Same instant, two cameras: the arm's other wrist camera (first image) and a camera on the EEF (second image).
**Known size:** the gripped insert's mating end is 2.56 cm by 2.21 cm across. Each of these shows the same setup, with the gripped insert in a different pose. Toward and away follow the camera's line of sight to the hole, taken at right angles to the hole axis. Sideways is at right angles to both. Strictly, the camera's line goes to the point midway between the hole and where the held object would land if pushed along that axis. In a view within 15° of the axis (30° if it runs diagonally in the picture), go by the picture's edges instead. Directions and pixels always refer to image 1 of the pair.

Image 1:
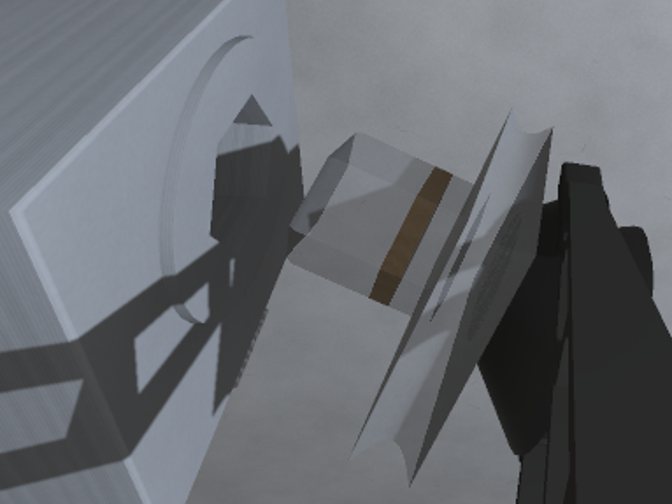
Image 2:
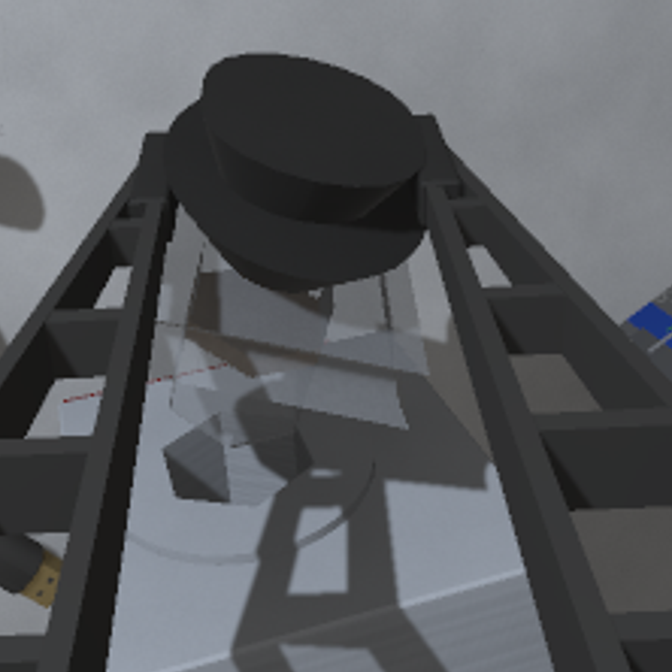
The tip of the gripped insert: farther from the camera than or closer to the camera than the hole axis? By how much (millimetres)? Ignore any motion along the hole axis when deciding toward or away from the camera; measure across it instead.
Closer, 2.5 mm
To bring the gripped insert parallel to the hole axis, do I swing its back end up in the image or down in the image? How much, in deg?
Up, 21°

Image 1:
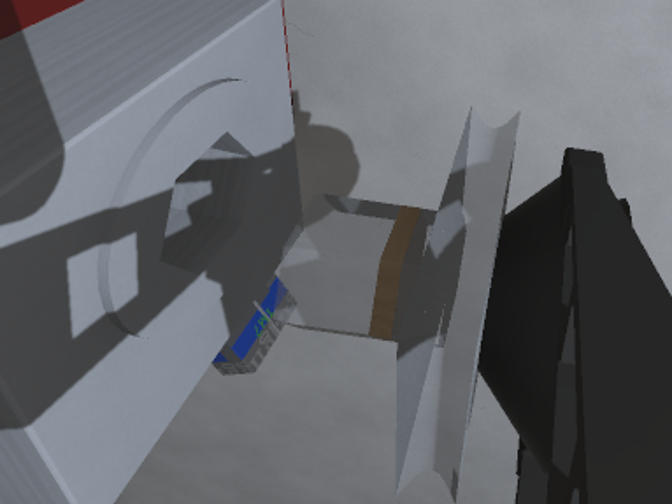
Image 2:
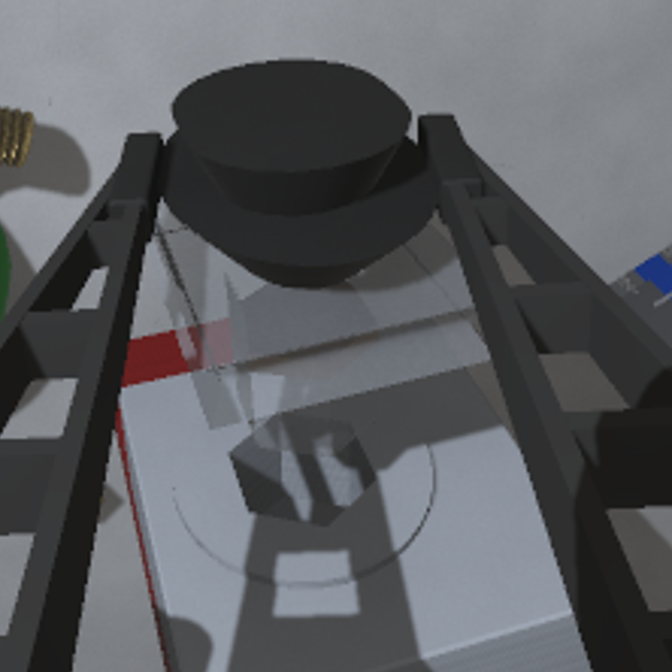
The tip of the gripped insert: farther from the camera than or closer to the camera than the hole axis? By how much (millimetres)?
Closer, 6.8 mm
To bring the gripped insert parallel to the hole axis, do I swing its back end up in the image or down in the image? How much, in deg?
Down, 4°

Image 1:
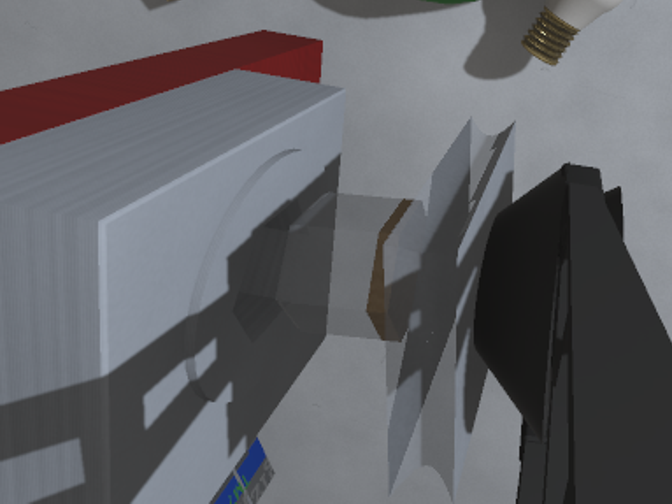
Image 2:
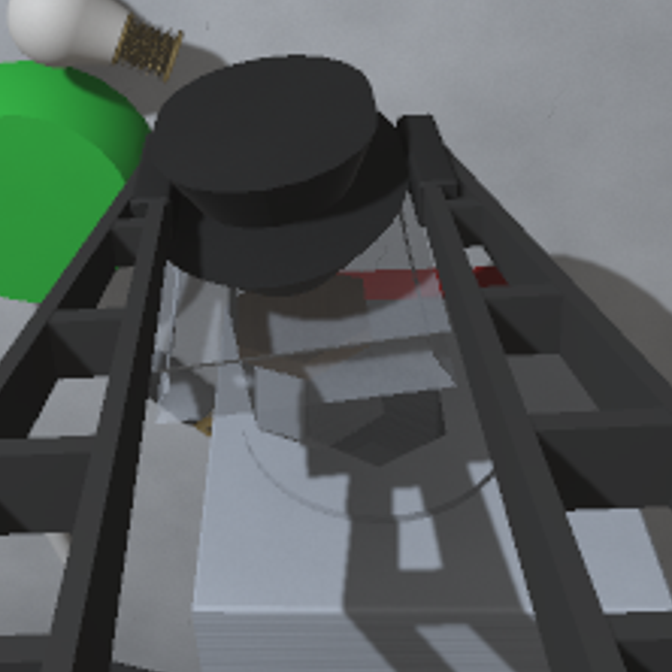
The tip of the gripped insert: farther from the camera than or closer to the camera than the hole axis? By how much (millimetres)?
Closer, 13.6 mm
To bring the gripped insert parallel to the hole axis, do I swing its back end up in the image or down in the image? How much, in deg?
Down, 4°

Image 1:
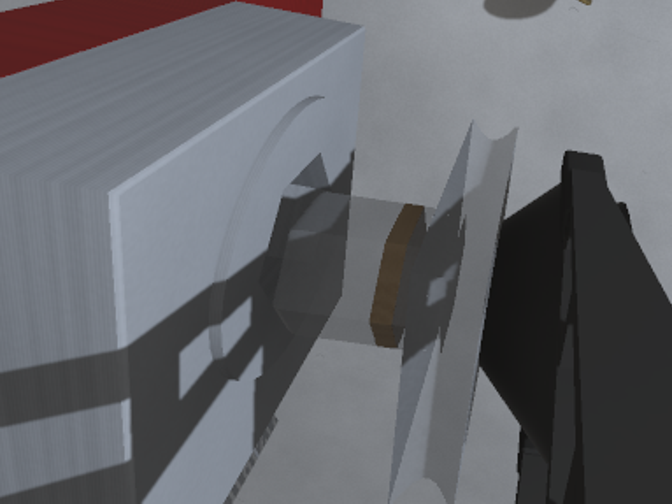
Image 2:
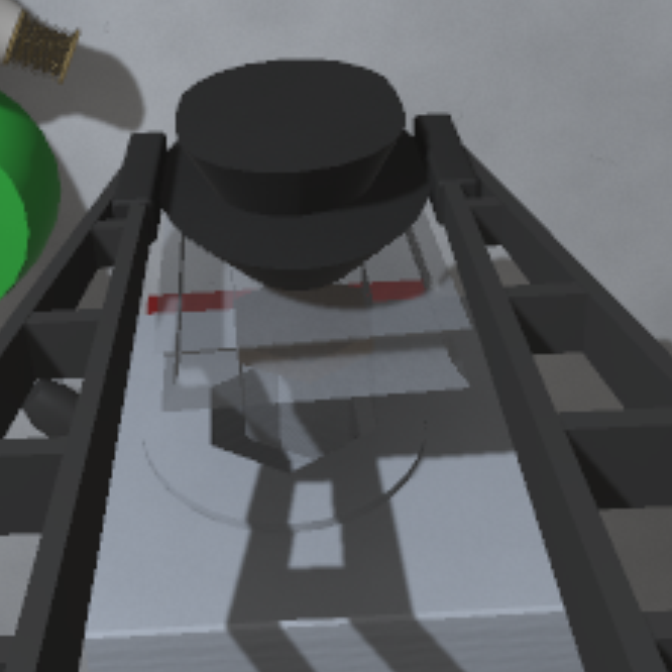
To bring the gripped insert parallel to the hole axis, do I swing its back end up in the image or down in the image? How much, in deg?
Down, 2°

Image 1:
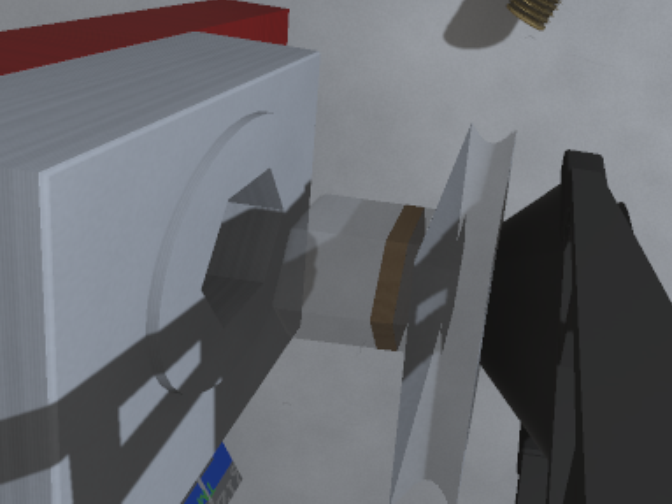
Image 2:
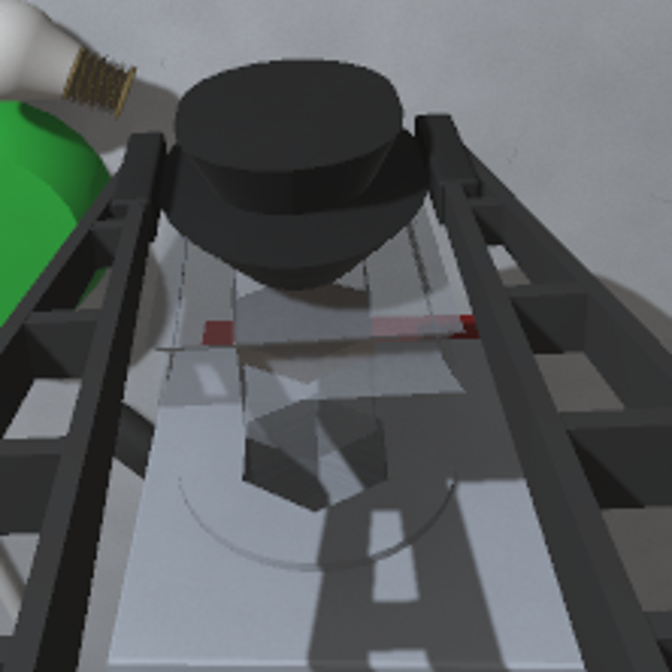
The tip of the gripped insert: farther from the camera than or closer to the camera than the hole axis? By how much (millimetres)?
Closer, 3.3 mm
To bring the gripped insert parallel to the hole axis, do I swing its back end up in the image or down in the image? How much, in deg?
0°
